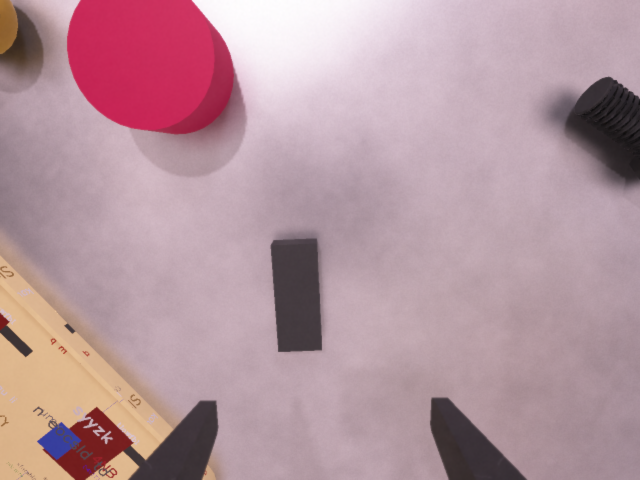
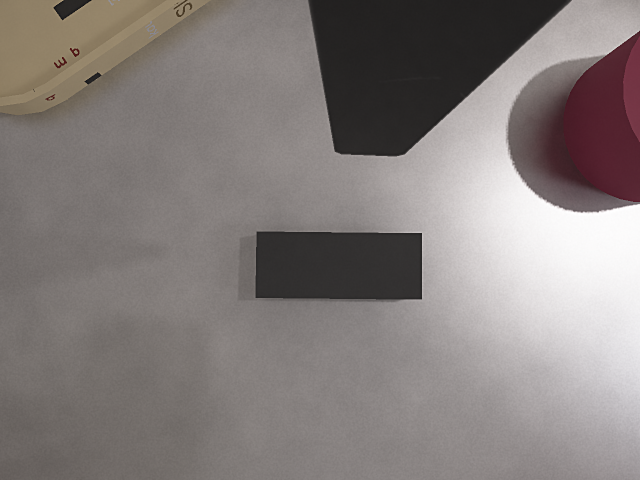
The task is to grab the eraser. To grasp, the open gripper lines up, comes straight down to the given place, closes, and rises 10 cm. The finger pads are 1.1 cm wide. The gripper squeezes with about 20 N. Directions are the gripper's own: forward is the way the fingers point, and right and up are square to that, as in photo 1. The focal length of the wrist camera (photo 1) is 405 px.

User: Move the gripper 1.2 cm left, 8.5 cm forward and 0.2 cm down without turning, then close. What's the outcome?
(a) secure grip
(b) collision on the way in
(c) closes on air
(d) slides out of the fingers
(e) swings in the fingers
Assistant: c

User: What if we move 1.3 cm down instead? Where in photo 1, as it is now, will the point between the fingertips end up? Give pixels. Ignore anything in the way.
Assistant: (324, 451)

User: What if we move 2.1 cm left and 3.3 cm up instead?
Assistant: (246, 307)

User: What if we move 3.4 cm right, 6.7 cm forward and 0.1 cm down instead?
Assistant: (398, 320)
